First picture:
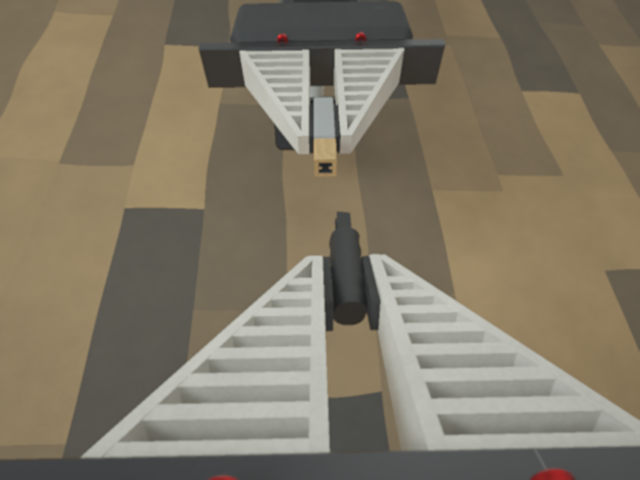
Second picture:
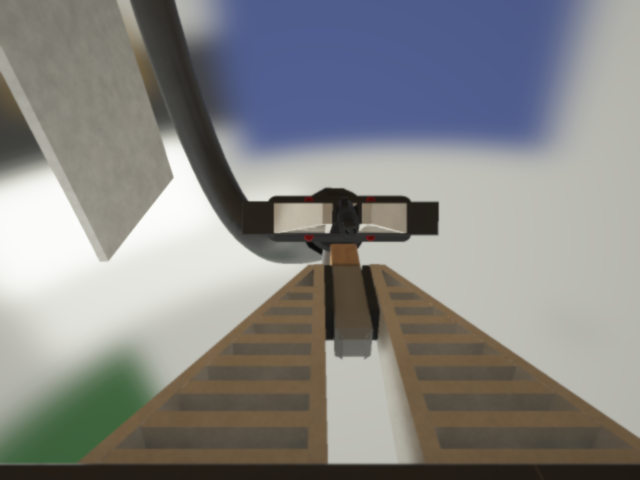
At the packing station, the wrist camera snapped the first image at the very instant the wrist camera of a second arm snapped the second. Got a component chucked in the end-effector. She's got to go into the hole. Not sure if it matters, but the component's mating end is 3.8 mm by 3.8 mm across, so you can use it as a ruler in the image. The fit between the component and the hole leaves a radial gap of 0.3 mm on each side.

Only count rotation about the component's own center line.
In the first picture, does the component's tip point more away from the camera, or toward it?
away
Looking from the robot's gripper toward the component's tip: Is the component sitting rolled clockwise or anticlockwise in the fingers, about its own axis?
clockwise
